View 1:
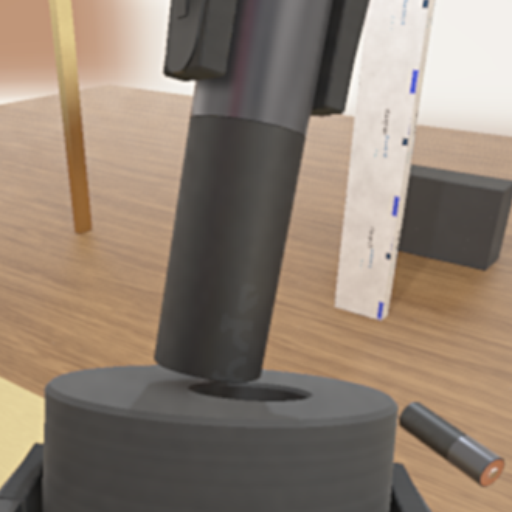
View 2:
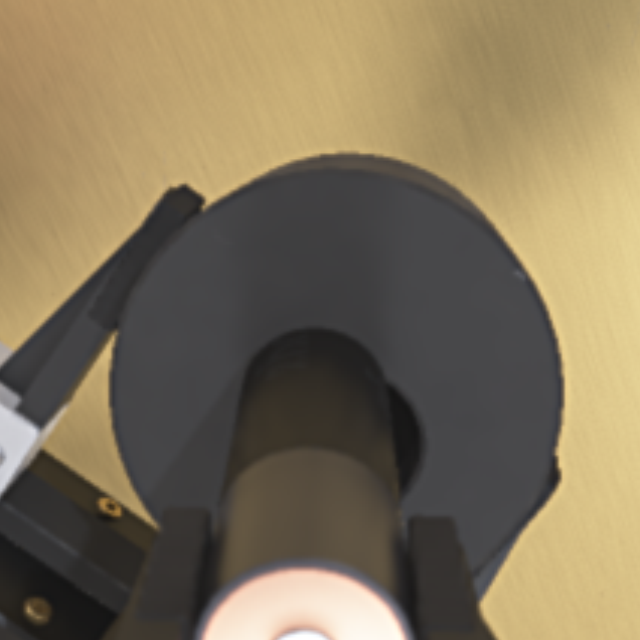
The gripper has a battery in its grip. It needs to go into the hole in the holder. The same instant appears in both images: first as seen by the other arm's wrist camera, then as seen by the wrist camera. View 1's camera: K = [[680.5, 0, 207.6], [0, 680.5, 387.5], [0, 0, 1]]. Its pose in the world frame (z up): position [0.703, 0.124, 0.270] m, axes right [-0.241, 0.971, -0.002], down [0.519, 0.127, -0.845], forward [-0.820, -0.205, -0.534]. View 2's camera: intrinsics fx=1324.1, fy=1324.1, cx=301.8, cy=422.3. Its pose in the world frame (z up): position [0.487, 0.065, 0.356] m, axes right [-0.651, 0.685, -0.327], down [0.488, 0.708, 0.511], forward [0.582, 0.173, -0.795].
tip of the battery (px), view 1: [207, 368]
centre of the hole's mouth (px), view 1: [249, 390]
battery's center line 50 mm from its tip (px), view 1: [253, 92]
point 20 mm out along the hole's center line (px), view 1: [256, 282]
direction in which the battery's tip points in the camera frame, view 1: [-0.16, 0.96, 0.23]
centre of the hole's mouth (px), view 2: [346, 445]
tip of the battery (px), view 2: [314, 396]
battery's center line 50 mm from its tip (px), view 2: [307, 560]
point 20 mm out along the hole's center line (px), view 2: [341, 483]
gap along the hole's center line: 3.3 mm
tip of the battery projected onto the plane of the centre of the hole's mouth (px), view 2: [315, 391]
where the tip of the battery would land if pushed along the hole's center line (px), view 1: [206, 385]

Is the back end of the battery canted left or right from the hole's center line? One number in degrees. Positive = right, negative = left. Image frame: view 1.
6.8

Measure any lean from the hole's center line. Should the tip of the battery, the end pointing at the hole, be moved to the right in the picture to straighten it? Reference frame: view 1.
Yes

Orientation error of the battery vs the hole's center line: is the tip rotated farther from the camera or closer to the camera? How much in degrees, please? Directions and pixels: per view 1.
farther, 4.8°

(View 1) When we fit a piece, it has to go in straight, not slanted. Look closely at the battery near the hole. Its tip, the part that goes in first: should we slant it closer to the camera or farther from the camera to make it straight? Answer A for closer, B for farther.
A

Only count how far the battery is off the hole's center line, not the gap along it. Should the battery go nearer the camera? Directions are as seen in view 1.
Yes

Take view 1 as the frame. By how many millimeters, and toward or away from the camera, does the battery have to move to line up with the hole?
3.7 mm toward the camera.

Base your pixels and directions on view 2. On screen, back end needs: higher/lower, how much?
Higher, 7.8°

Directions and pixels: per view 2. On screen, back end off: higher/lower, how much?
Lower, 7.8°
